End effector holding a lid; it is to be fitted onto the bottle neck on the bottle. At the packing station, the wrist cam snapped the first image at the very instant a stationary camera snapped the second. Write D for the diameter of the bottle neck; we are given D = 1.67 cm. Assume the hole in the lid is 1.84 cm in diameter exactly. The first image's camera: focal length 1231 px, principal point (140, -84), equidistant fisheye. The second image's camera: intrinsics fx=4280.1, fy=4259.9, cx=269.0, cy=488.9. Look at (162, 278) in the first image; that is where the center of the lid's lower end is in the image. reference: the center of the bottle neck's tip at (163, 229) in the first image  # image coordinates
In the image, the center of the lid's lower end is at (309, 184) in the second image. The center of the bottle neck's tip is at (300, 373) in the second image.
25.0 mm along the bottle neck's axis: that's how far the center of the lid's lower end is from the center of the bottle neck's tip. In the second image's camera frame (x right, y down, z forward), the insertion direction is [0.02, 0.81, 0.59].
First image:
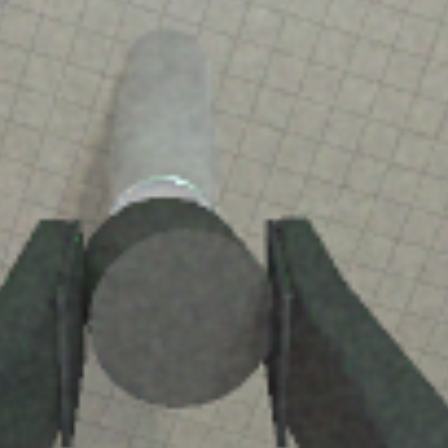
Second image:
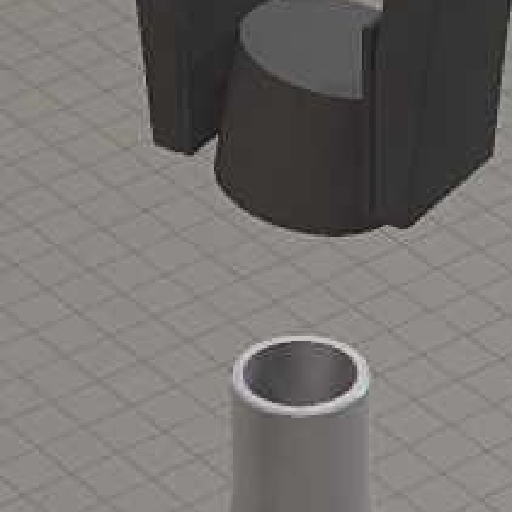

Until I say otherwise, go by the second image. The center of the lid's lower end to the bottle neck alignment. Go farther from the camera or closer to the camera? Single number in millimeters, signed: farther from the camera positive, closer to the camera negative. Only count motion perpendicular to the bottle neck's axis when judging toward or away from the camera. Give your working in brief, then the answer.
The second image: leading end at (309, 184), bottle neck at (300, 373)
The first image: leading end at (162, 278), bottle neck at (163, 229)
Let g be the gap along the axis, d the offset away from the second image's camera, and s the offset to the right in the second image
s ≈ 1.4 mm
In the second image it looks 21.7 mm out along the axis: 0.82 g + 0.57 d = 21.7
In the first image it looks 6.5 mm out along the axis: 0.35 g - 0.76 d - 0.54 s = 6.5
Solving: g = 25.1 mm, d = 2.0 mm
Answer: -2.0

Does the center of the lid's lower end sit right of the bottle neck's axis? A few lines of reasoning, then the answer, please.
Leading end at (309, 184), bottle neck at (300, 373)
Gap along the axis ≈ 25.0 mm
Pushed straight on, it lands at (311, 363)
Its miss has a component of 11.7 px right
Scale that way ≈ 8.49 px/mm
Offset = 11.7 / 8.49 = 1.4 mm
Answer: Yes

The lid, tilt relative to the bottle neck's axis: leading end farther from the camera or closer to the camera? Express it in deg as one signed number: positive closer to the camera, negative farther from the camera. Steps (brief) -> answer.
If it were straight, the lid would be seen about 58° from end-on
It's seen about 59° from end-on
Its tail end leans 59 - 58 = 1° farther from the camera, so its leading end points closer to the camera
Answer: 1
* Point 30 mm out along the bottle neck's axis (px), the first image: (161, 310)
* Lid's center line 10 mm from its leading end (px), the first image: (173, 300)
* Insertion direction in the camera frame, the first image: [0.02, -0.11, 0.99]
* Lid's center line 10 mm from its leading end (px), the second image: (324, 110)
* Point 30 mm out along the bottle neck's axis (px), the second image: (296, 156)
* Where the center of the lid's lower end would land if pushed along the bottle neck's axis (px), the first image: (163, 214)

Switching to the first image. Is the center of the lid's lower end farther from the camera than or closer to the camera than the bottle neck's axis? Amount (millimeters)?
2.4 mm closer
